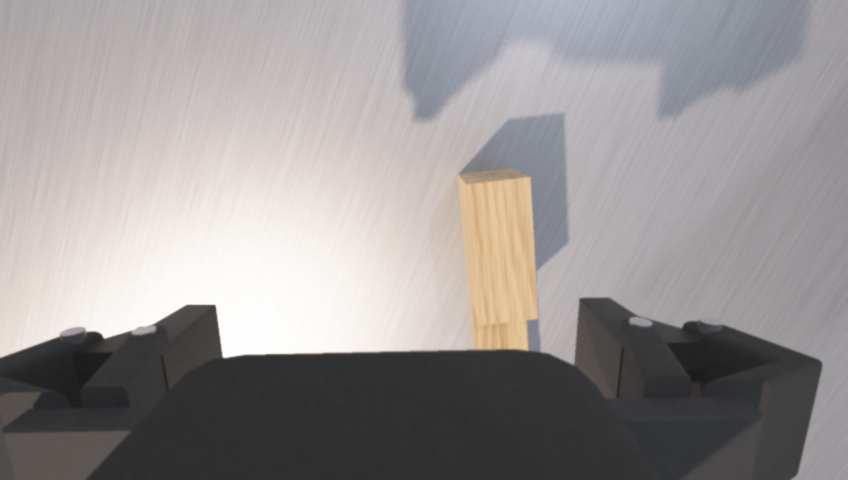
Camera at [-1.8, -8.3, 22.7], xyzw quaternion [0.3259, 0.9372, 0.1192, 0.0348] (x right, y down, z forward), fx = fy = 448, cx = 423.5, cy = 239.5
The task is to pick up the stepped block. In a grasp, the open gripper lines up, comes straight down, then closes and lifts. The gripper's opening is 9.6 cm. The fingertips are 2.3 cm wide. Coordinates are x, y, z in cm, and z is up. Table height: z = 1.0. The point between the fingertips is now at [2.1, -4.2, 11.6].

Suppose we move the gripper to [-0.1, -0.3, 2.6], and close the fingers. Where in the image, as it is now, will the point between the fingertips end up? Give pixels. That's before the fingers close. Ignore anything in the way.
[494, 284]

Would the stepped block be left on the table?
No.

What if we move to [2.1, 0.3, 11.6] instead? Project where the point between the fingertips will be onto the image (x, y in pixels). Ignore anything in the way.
[496, 449]

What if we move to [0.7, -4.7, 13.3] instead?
[429, 324]
